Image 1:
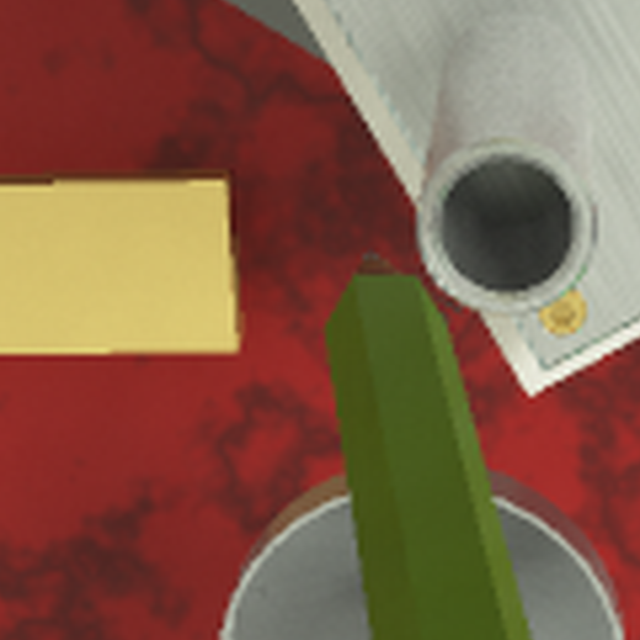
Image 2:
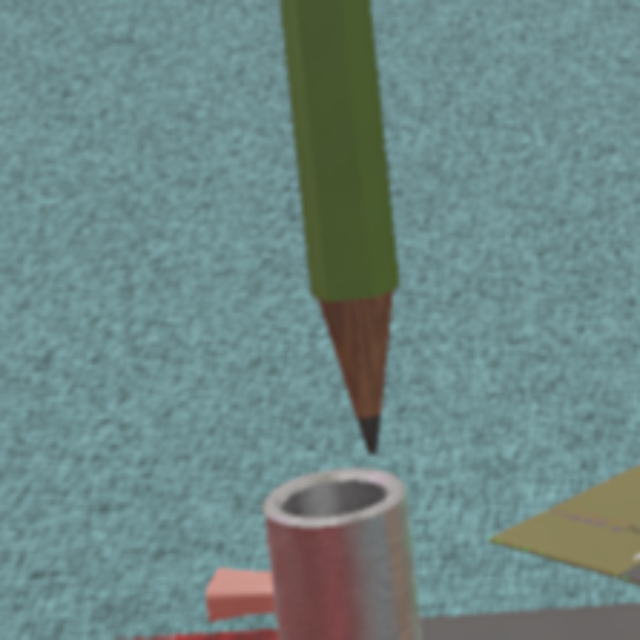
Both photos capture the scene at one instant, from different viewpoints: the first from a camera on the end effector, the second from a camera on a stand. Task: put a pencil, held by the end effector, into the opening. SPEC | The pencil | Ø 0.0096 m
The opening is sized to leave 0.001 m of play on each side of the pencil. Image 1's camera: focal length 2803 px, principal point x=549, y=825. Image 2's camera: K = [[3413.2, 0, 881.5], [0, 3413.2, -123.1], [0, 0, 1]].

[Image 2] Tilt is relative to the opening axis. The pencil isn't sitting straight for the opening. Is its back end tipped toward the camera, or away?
Away
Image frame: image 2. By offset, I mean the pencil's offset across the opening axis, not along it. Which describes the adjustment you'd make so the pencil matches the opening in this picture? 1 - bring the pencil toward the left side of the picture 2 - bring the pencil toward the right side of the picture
1
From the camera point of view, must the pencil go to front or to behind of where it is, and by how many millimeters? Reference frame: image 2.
To behind, 10.3 mm
